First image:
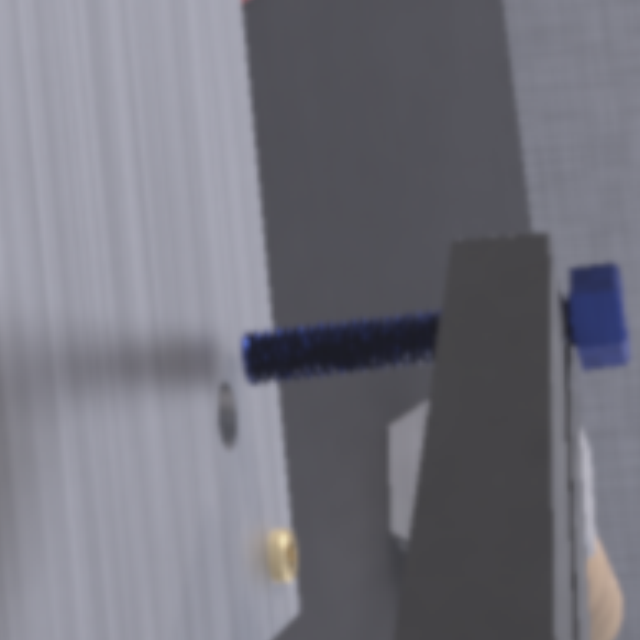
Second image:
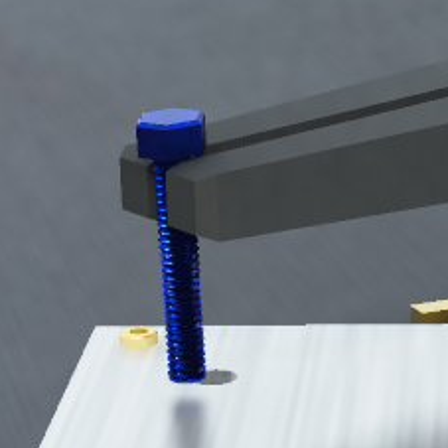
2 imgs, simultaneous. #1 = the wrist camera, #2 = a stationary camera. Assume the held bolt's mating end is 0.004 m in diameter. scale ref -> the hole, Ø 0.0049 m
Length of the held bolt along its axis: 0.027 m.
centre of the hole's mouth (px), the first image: (227, 416)
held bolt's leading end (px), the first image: (247, 358)
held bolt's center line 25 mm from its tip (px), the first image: (600, 316)
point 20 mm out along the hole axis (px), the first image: (512, 394)
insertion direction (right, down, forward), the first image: [-0.98, 0.09, 0.15]
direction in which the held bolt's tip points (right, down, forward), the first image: [-0.98, 0.12, 0.13]
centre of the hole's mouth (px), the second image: (213, 377)
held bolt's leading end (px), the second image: (187, 377)
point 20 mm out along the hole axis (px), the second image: (206, 184)
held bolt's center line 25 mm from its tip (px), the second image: (171, 134)
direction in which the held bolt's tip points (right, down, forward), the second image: [0.09, 0.92, 0.38]
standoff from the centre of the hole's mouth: 1.2 mm
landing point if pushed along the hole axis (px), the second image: (188, 389)
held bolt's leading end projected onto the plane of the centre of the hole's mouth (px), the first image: (230, 360)
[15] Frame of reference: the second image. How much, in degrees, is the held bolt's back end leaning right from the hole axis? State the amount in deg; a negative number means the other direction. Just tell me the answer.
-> -1
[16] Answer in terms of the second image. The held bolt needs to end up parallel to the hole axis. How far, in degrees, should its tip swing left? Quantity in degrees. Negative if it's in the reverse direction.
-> 1
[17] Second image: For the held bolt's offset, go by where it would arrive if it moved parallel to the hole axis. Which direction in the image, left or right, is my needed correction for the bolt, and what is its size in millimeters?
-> Right, 2.6 mm
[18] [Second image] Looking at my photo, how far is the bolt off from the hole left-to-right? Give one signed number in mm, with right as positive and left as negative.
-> -2.6 mm
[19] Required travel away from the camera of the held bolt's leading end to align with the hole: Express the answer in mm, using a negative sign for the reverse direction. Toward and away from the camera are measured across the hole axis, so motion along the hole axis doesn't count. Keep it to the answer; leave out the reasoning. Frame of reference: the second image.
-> 3.4
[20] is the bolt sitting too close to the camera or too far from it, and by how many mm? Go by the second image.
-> too close to the camera, 3.4 mm
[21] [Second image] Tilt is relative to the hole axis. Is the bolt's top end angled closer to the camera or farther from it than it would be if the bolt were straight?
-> It's angled closer to the camera.
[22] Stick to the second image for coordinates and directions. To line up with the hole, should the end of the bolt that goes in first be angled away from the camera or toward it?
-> toward
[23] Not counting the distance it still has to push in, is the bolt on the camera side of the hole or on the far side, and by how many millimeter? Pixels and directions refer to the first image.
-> On the far side, 1.9 mm.
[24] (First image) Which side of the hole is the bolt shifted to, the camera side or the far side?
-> The far side, 1.9 mm.
